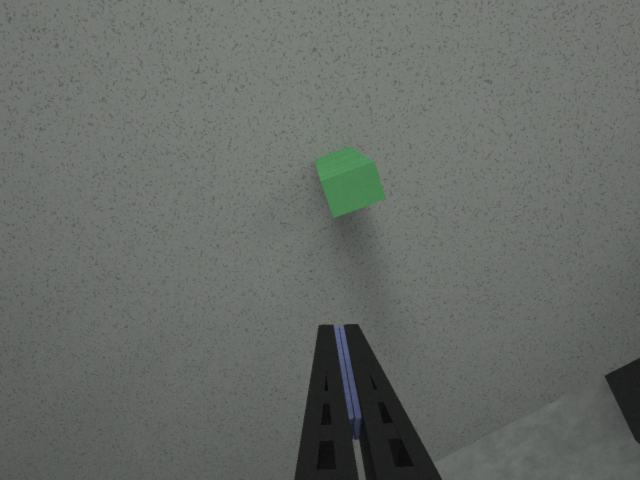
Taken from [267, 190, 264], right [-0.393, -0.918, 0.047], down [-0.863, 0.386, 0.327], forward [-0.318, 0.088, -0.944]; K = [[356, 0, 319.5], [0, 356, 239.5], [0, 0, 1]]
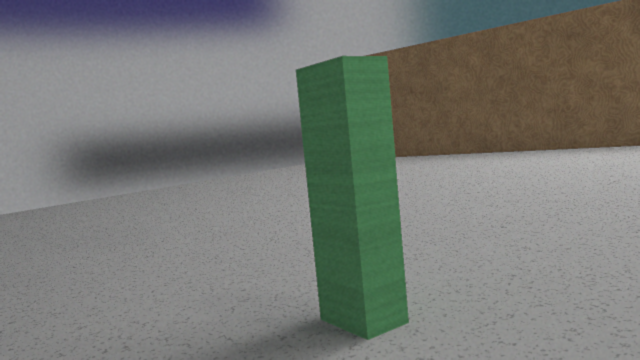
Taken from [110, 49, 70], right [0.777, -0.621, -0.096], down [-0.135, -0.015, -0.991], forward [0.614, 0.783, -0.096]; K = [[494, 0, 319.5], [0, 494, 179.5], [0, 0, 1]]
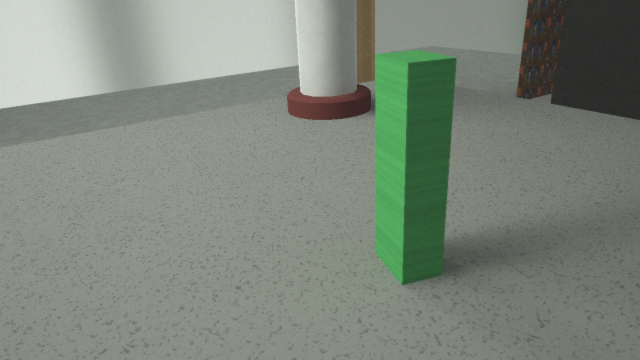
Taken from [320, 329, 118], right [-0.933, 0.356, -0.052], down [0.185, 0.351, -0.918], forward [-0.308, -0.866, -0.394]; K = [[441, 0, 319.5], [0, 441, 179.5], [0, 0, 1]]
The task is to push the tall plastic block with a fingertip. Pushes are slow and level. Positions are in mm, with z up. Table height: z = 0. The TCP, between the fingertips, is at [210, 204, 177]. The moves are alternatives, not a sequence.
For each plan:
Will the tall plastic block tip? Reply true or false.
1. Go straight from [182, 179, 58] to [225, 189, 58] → true
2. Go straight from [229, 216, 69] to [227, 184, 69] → true
